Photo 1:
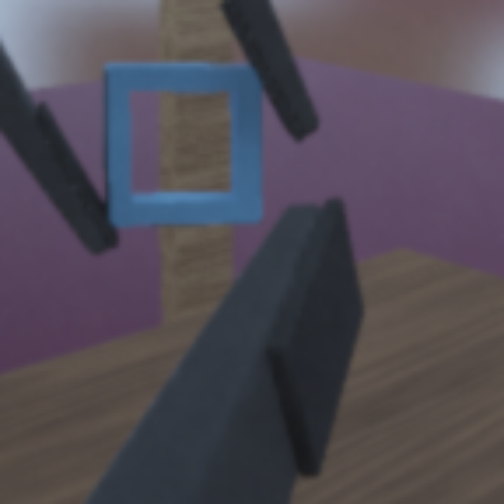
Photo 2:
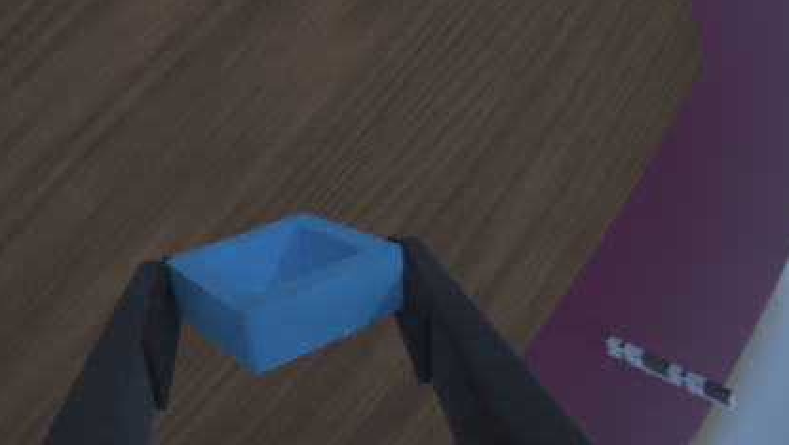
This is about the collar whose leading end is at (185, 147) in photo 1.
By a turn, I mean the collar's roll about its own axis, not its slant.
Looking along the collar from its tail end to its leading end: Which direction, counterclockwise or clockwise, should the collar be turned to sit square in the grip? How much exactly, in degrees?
clockwise, 29°
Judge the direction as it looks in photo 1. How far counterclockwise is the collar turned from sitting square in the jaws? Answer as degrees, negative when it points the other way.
-29
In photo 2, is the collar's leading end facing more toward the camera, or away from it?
away
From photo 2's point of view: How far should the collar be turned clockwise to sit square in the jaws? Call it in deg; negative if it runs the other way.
29
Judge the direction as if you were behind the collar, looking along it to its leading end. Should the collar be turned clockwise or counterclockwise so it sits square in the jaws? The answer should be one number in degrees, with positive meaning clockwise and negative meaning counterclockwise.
29
